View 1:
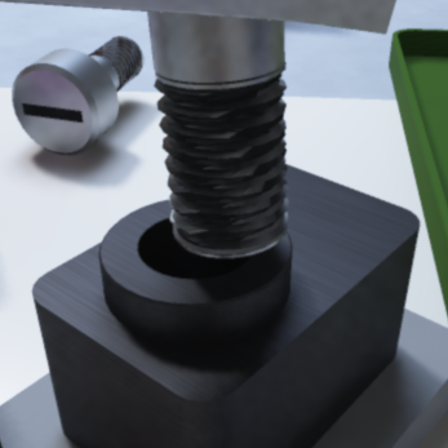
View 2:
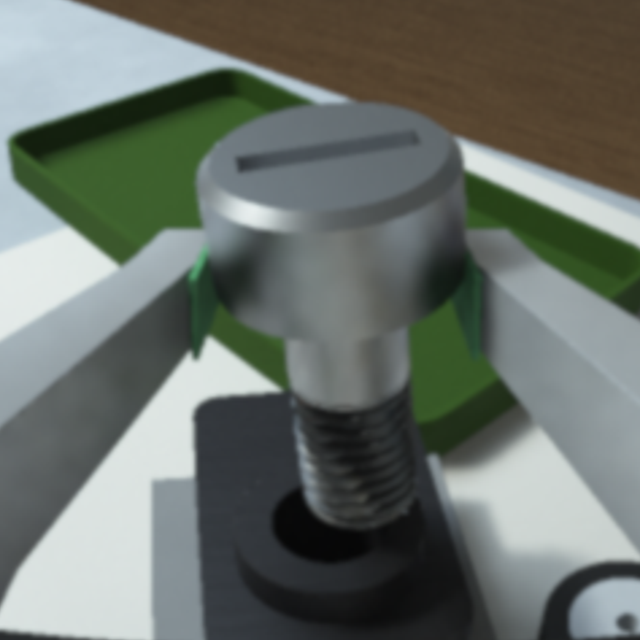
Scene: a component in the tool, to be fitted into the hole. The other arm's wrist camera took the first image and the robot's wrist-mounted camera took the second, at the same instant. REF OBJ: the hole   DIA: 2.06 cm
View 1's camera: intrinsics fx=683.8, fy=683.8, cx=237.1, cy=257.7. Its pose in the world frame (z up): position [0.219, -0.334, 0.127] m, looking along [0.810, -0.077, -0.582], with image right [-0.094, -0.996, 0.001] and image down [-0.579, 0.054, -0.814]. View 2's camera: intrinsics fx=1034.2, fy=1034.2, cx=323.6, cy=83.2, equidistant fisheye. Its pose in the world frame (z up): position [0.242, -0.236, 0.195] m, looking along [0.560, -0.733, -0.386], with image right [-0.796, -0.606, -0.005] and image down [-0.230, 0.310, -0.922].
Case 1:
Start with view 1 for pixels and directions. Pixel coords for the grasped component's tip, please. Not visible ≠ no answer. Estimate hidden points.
(230, 230)
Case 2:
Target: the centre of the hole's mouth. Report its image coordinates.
(196, 243)
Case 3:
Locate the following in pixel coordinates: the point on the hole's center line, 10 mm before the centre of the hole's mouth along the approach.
(194, 194)
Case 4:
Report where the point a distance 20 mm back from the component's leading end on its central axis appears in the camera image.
(223, 117)
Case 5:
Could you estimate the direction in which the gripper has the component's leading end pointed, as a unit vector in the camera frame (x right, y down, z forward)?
[0.05, 0.85, 0.53]
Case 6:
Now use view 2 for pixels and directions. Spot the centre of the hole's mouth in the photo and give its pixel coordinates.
(329, 520)
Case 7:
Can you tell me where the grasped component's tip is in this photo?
(361, 491)
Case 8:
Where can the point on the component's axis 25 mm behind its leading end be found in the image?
(350, 383)
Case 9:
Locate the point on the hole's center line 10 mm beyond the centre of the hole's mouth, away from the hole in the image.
(329, 481)
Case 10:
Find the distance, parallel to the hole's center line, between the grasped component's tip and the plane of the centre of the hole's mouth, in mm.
4 mm
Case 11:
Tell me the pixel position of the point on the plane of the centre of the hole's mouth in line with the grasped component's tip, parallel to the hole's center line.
(361, 507)
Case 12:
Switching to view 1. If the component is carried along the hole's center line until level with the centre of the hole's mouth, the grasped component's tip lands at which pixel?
(230, 250)
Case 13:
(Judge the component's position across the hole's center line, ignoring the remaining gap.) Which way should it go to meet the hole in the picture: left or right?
Left
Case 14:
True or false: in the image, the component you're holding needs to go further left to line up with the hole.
True
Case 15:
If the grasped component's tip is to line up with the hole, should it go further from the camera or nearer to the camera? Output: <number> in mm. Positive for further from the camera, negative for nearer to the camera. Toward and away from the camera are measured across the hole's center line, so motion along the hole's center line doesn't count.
+2
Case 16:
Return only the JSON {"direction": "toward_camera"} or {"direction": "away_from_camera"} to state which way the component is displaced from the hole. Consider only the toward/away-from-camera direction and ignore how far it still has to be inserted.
{"direction": "toward_camera"}
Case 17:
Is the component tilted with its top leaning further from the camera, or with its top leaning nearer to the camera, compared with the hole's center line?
Further
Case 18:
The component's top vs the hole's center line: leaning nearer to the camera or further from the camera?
Further
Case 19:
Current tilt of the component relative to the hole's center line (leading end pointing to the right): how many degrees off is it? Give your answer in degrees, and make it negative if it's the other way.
+3
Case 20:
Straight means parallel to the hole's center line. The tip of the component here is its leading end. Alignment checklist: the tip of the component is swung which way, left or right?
right
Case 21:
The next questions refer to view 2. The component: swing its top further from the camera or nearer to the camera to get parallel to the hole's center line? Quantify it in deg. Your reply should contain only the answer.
0°
